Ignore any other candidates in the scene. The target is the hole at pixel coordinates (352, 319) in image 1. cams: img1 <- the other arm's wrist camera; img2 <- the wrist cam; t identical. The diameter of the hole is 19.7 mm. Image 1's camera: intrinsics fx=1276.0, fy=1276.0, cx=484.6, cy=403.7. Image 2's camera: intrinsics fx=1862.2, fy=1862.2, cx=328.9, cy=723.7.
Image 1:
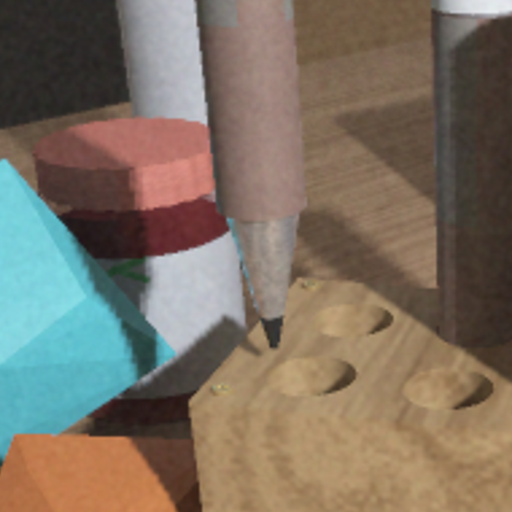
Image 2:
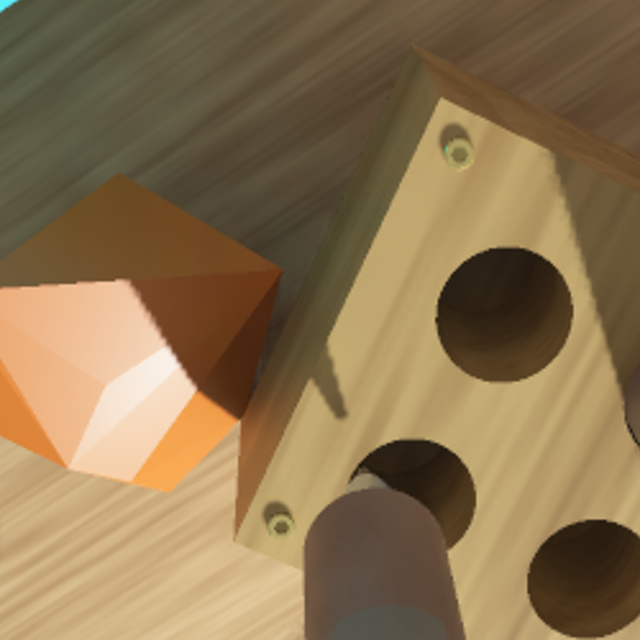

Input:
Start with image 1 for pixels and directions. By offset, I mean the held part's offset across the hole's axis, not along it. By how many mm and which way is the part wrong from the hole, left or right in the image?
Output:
18.2 mm left
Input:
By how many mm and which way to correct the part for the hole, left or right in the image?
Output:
18.2 mm right
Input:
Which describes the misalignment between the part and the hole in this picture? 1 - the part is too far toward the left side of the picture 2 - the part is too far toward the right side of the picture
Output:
1
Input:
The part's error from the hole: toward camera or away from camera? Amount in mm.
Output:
Toward camera, 23.4 mm.
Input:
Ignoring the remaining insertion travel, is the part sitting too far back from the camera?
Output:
No.
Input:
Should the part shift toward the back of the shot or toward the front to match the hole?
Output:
Toward the back
